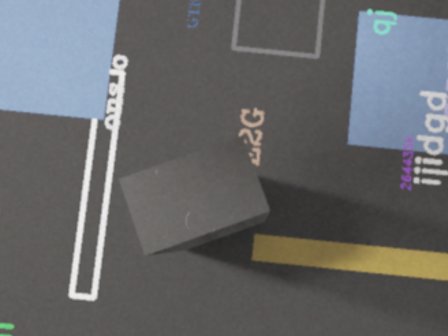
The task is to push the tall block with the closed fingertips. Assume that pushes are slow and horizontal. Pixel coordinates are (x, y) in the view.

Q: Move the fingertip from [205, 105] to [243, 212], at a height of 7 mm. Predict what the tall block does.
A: It slides, and turns clockwise by about 35° (seen from above).
